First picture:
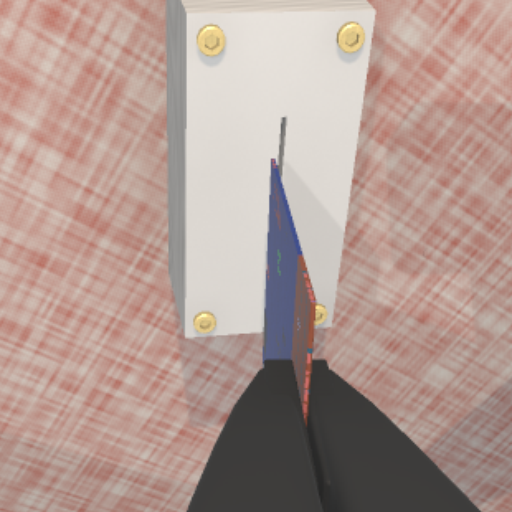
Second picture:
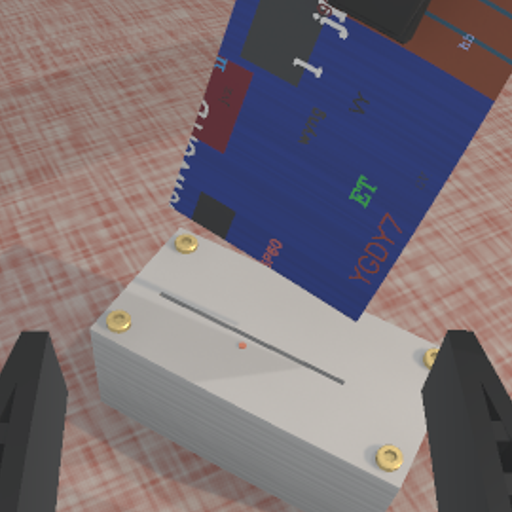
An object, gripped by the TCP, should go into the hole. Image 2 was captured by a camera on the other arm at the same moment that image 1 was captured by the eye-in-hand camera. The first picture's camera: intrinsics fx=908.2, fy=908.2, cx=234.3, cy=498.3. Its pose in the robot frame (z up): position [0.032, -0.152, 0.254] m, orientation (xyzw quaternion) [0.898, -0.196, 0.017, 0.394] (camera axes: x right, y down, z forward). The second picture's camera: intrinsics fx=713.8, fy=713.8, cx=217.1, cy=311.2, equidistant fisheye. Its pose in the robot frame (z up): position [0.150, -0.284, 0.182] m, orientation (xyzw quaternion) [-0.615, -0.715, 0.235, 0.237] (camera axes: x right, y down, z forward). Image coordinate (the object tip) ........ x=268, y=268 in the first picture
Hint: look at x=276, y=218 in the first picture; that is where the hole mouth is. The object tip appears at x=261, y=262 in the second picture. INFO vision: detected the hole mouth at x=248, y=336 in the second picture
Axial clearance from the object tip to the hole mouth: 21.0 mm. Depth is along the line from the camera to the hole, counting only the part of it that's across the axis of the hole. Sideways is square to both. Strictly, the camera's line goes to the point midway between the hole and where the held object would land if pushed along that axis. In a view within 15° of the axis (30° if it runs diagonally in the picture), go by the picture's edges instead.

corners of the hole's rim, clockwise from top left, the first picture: x=281, y=120, x=286, y=120, x=271, y=302, x=266, y=303
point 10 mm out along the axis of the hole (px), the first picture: x=284, y=237
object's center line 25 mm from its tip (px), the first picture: x=275, y=308
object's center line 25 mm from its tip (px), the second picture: x=297, y=184
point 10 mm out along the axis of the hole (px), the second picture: x=252, y=312
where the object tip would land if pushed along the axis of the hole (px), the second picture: x=253, y=316
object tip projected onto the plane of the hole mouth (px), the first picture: x=251, y=227
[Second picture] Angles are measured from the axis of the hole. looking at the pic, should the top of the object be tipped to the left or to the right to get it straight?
left
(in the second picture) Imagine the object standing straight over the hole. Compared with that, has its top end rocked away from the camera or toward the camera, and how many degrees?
Away from the camera, 4 degrees.
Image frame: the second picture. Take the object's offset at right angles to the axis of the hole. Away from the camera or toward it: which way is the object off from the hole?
away
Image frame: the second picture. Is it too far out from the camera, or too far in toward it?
Too far out from the camera, 6.9 mm.
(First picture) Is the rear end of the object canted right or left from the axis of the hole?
left
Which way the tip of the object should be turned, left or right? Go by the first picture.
It should be turned to the left.
